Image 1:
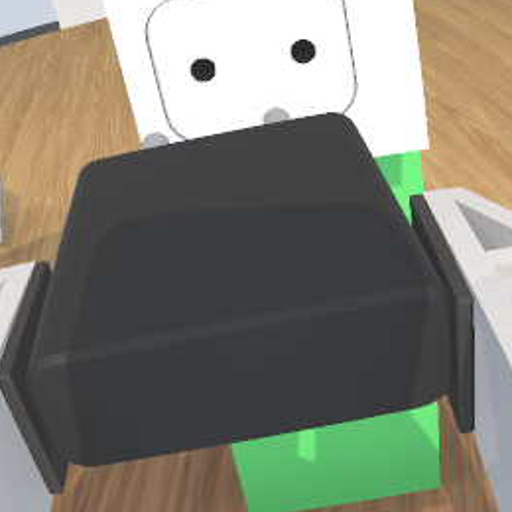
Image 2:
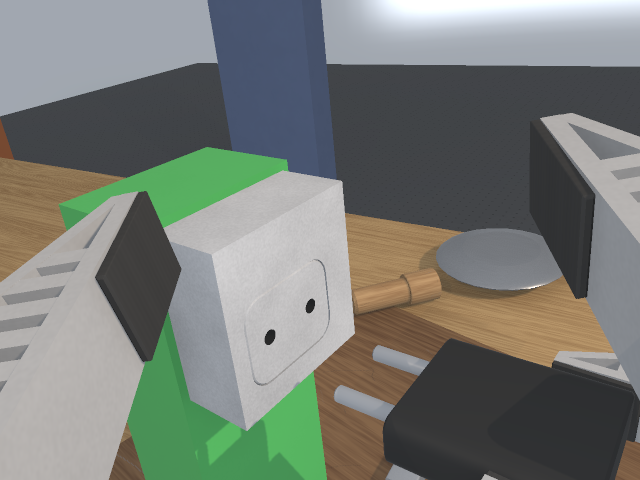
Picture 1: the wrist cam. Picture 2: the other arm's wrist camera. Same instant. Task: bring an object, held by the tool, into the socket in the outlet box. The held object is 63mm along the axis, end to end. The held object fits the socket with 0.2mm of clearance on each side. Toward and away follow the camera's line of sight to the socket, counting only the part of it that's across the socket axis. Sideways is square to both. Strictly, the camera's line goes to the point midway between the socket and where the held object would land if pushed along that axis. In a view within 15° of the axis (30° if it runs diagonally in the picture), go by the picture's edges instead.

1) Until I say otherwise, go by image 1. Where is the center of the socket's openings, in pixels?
(253, 60)

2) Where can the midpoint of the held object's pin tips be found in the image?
(215, 131)

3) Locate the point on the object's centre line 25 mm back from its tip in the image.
(223, 199)

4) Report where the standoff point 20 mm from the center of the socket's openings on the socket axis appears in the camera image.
(258, 93)

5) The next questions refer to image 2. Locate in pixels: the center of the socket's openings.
(291, 321)

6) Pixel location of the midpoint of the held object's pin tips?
(357, 371)

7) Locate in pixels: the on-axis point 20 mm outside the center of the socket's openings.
(344, 340)

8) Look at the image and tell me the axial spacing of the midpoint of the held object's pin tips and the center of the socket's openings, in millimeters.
29.3

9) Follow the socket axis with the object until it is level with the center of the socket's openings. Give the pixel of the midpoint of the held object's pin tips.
(275, 338)

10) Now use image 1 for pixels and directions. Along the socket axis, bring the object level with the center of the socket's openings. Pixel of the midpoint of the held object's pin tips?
(216, 76)

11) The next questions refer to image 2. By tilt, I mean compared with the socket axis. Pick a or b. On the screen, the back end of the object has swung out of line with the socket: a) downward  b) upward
b

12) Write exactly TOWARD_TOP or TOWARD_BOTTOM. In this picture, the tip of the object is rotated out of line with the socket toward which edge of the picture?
TOWARD_BOTTOM

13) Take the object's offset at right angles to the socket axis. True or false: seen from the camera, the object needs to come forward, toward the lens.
False

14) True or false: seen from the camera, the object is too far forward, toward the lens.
True

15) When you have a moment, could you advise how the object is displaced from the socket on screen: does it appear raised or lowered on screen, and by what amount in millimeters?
Lowered, 6.5 mm

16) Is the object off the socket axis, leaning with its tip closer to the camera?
Yes

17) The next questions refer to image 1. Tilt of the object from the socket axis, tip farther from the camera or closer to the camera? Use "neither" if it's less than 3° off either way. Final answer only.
neither
